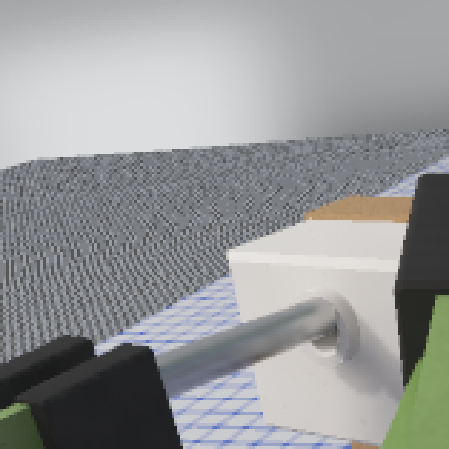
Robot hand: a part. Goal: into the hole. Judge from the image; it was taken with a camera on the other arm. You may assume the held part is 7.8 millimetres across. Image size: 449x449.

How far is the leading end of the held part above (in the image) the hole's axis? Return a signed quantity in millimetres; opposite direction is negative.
2.2

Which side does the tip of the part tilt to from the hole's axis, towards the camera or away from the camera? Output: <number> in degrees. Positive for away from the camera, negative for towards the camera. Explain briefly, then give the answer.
If it were straight, the part would be seen about 49° from end-on
It's seen about 48° from end-on
Its tail end leans 49 - 48 = 1° towards the camera, so its tip points away from the camera
Final answer: 1

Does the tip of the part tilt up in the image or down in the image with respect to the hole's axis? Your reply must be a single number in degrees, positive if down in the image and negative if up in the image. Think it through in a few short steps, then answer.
Tip at [321, 316]
30 mm back along its center line: [199, 362]
If it were straight, that would be at [201, 373]
The difference has a component of 10.4 px up in the image
At about 5.74 px/mm, that's 10.4 / 5.74 = 1.8 mm
Its tail end leans asin(1.8 / 30) = 3° that way, so its tip points down in the image
Final answer: 3

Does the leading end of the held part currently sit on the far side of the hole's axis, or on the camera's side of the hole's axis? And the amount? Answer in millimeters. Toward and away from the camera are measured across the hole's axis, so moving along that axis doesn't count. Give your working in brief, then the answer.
Tip at [321, 316], hole at [318, 330]
Gap along the axis ≈ 0.4 mm
Pushed straight in, it lands at [322, 315]
Its miss has a component of 10.8 px towards the camera
Scale that way ≈ 3.34 px/mm
Offset = 10.8 / 3.34 = 3.2 mm
Final answer: camera's side, 3.2 mm
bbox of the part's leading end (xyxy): [306, 296, 336, 335]
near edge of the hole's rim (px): [333, 322]
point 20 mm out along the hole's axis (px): [242, 367]
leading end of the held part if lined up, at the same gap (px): [316, 330]
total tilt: 4 degrees
